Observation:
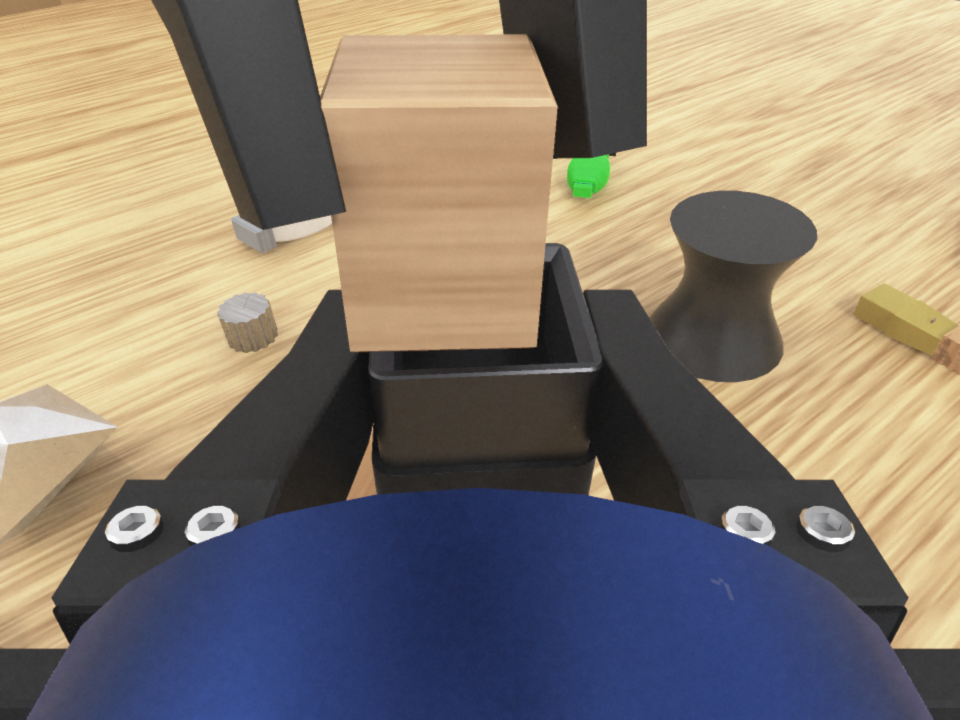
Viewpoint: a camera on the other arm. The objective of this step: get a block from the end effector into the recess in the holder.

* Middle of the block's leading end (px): [442, 299]
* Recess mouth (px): [480, 301]
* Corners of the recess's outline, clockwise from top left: [396, 257], [551, 252], [579, 354], [392, 361]
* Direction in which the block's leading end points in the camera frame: [-0.01, 0.76, 0.64]
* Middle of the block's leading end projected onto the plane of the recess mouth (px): [444, 344]
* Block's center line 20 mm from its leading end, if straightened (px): [438, 175]

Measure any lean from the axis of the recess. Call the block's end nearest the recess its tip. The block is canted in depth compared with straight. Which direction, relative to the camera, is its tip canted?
Toward the camera

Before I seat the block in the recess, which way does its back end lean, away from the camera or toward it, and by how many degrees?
Away from the camera, by 1.5 degrees.

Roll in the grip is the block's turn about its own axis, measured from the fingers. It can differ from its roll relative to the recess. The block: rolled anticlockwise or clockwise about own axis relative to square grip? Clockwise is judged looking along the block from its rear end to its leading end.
Clockwise

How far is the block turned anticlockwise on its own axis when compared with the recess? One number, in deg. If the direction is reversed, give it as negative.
-1.0

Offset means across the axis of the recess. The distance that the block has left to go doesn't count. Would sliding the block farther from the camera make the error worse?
No

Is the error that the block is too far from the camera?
No
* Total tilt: 1.5 degrees
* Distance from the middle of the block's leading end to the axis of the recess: 12.8 mm
